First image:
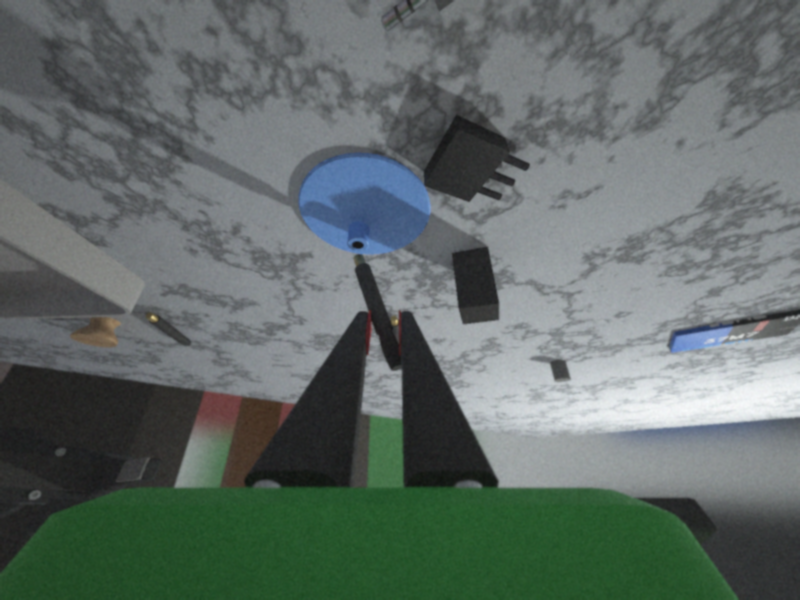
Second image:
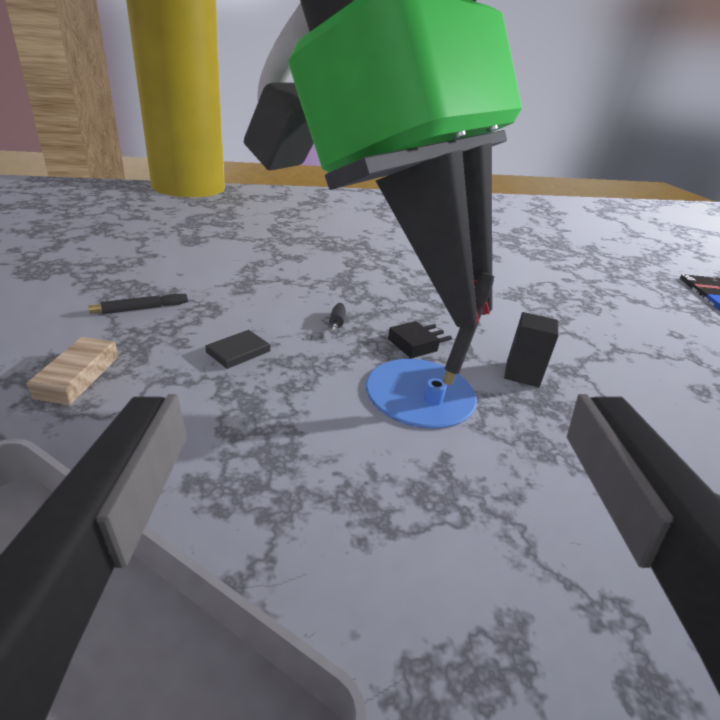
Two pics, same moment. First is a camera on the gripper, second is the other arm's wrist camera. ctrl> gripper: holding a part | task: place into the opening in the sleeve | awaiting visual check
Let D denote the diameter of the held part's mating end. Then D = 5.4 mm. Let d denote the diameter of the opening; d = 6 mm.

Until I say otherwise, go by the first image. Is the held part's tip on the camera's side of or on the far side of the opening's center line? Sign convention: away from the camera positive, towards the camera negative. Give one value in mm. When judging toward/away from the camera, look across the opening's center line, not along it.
5.4
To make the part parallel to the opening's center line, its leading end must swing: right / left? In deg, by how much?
19° right
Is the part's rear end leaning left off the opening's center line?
no
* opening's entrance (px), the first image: (357, 245)
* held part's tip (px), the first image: (358, 257)
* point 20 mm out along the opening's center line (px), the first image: (354, 279)
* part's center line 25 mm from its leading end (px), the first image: (373, 299)
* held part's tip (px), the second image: (447, 383)
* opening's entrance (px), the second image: (436, 383)
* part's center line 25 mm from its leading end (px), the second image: (464, 338)
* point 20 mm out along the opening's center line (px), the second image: (444, 351)
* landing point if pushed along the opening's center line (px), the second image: (446, 388)
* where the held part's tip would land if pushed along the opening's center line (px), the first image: (358, 252)
